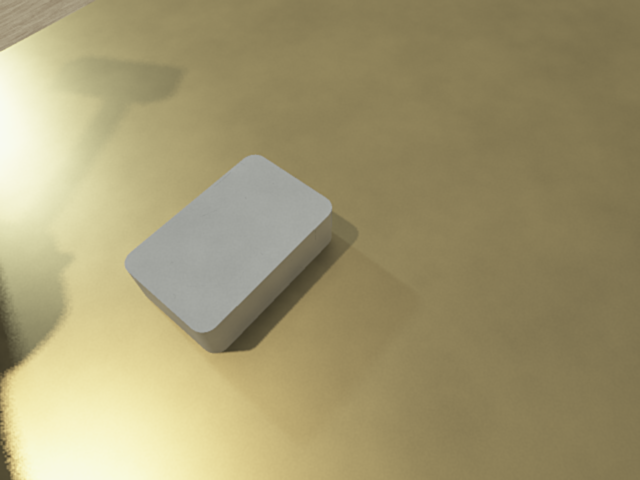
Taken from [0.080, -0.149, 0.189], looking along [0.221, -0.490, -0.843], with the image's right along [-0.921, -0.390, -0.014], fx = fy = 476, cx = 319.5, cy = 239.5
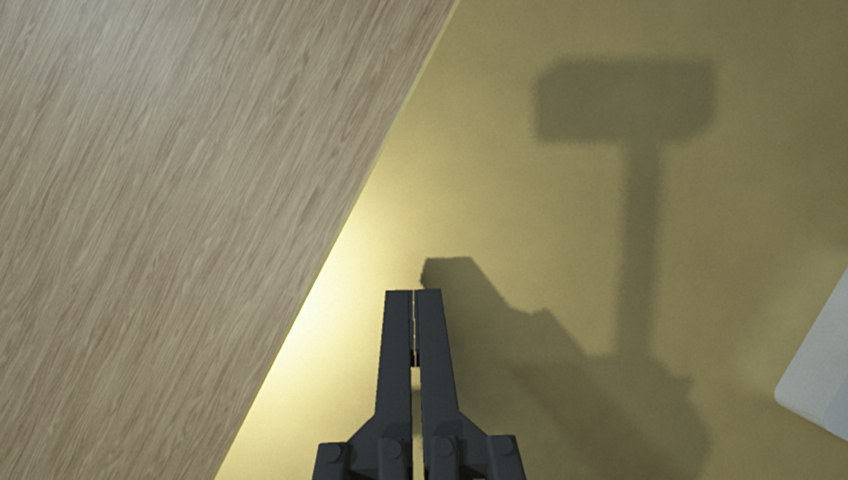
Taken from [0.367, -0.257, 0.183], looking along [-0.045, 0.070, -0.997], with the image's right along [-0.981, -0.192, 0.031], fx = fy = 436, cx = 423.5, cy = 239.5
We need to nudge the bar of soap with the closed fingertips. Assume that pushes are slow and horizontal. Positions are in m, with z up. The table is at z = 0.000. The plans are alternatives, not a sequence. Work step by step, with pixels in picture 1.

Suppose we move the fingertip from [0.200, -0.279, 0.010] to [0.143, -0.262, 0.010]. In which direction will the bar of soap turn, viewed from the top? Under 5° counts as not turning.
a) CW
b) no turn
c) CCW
Center of mass: [236, 247]
Path: [206, 151] to [295, 212]
Looking along the push, its line passes 0.031 m left of the center of mass.
Pushing on the left turns it clockwise.
Answer: a

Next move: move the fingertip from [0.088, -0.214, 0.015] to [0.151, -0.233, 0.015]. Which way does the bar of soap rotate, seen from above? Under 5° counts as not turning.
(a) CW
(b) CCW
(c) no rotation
Center of mass: [236, 247]
Path: [374, 346] to [250, 251]
Looking along the push, its line passes 0.001 m right of the center of mass.
That leaves almost no lever to turn it.
Answer: c
